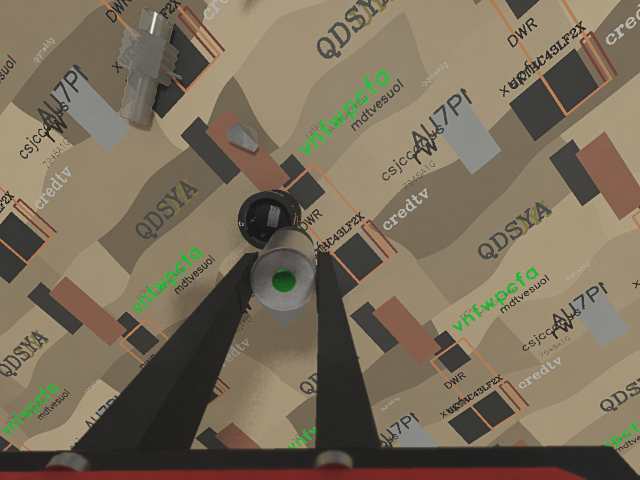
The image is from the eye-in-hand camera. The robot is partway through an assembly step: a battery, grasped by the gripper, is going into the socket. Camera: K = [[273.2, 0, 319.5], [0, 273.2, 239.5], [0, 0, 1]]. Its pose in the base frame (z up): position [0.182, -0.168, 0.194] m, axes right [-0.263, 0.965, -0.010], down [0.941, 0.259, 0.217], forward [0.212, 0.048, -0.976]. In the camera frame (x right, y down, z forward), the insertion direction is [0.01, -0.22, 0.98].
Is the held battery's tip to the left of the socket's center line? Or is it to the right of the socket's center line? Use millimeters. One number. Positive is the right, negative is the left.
15.1

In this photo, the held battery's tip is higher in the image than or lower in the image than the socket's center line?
lower

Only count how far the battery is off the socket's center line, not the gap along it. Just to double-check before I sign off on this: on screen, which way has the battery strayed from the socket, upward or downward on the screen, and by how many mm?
Downward, 13.5 mm

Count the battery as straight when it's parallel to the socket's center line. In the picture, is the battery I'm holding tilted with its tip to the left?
Yes

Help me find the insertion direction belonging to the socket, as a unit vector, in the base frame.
[0.00, 0.00, -1.00]

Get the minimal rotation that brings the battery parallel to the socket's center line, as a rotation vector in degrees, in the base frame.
[3, 1, 0]

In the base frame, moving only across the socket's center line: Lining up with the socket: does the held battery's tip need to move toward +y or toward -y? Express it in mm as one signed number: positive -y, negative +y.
18.1
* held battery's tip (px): (291, 248)
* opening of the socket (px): (267, 221)
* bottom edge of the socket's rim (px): (268, 244)
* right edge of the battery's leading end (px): (314, 248)
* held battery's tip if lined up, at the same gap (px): (263, 224)
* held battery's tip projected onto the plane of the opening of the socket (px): (293, 243)
